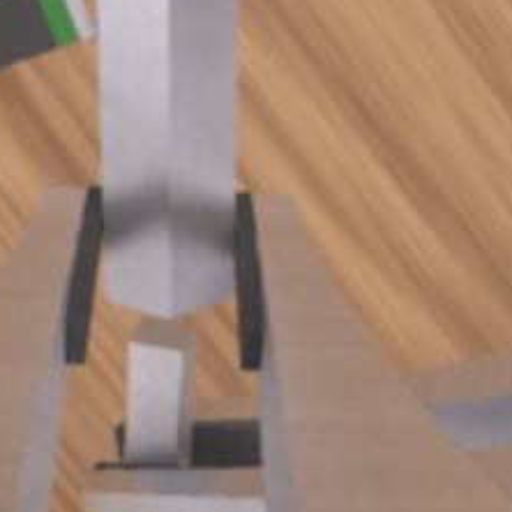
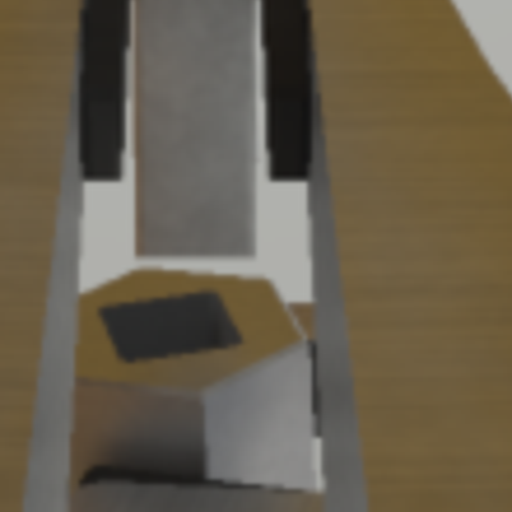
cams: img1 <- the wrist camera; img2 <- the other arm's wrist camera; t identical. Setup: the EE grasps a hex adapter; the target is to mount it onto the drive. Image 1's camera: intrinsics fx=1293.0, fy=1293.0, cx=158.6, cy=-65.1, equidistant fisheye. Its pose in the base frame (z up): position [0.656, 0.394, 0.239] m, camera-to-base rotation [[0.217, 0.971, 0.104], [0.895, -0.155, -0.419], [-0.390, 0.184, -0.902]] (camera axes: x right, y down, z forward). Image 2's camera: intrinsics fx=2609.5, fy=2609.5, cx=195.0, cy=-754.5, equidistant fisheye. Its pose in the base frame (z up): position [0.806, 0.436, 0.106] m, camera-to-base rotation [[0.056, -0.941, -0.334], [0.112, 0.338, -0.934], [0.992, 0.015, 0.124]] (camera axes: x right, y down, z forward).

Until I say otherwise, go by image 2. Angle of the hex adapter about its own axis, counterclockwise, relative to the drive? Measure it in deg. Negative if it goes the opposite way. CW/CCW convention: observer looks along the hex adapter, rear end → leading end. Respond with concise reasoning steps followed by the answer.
Across its leading end, its midline runs from (46,343) to (290,307)
Matched to the drive, that would run from (44,330) to (295,319)
So it's rolled about 13° clockwise
Answer: -13
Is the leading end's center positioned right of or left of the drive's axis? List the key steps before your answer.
Leading end at (169,325), drive at (195,233)
Gap along the axis ≈ 5.6 mm
Pushed straight on, it lands at (169,234)
Its miss has a component of 26.0 px left
Scale that way ≈ 18.84 px/mm
Offset = 26.0 / 18.84 = 1.4 mm
Answer: Left
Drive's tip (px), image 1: (163,332)
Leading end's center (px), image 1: (168,282)
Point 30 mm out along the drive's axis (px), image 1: (173,77)
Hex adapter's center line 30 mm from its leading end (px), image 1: (167,24)
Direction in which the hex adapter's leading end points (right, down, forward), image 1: [0.01, 0.96, 0.28]
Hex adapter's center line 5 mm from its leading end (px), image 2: (174,403)
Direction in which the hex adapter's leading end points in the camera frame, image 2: [-0.05, -0.99, -0.09]
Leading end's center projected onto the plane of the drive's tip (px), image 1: (166,326)
